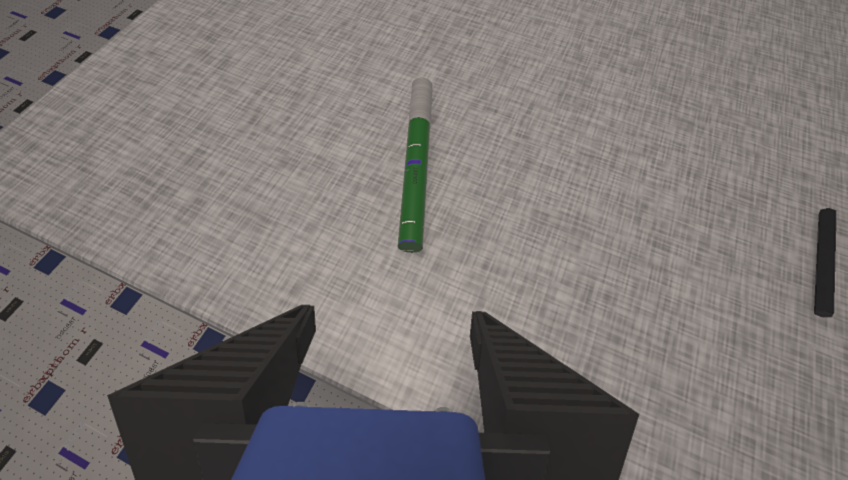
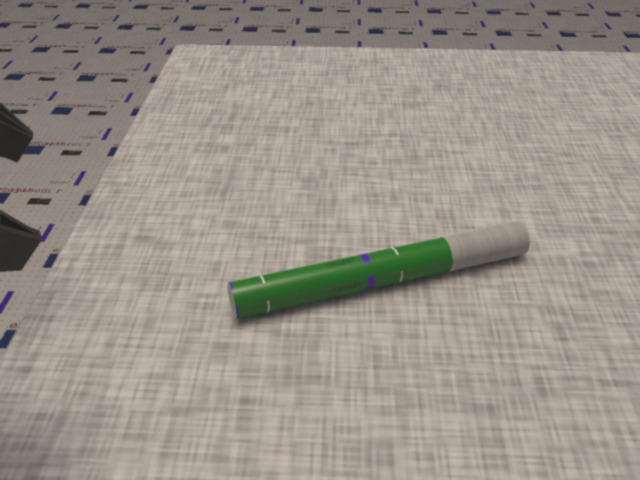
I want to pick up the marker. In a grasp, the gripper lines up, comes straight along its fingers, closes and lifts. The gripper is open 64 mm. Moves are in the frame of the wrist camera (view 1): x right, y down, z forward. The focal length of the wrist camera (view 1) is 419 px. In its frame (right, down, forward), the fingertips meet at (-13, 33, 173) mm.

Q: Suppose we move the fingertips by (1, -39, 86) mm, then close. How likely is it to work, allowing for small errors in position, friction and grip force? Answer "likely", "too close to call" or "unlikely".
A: too close to call

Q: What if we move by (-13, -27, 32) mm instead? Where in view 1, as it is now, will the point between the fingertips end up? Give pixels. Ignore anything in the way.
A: (371, 253)

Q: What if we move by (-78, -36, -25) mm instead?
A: (167, 232)

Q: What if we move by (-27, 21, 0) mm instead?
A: (326, 371)

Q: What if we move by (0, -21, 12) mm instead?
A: (395, 267)

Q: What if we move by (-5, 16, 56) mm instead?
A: (391, 329)

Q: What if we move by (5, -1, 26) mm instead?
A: (407, 308)

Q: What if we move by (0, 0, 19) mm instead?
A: (396, 312)

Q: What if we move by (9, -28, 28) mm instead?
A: (415, 250)
